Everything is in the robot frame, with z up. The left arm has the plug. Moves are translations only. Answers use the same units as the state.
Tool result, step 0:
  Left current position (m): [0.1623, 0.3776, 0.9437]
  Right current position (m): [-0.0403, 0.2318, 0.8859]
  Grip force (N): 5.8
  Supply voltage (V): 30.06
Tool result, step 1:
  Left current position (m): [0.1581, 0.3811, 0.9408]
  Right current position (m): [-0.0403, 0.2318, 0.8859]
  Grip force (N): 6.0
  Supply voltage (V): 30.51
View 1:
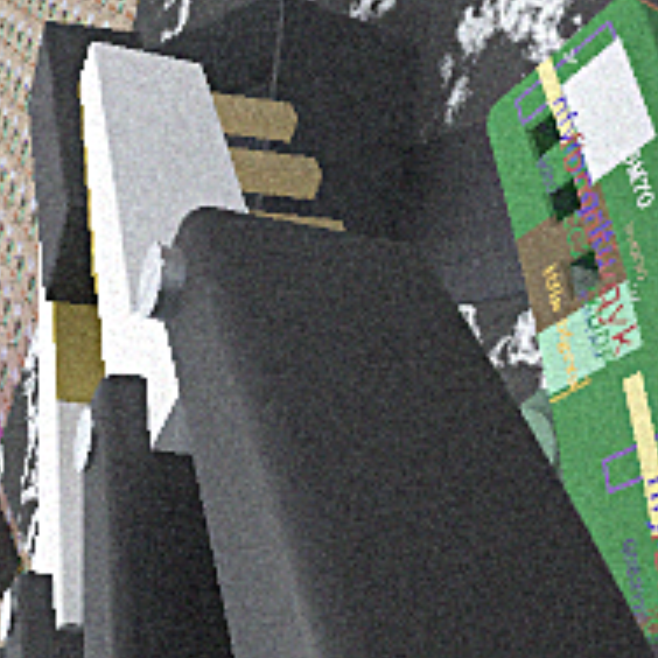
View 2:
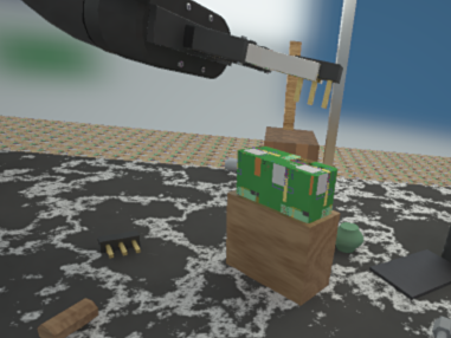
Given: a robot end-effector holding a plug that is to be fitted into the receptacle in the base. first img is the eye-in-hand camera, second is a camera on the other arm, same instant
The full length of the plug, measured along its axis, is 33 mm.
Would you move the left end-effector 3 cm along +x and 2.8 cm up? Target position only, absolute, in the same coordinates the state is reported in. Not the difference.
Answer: [0.1881, 0.3811, 0.9688]
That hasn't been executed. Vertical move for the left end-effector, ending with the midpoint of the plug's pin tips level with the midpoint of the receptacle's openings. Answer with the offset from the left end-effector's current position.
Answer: [0.0000, 0.0000, -0.0474]
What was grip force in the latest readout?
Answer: 6.0 N
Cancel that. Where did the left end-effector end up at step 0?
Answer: [0.1623, 0.3776, 0.9437]
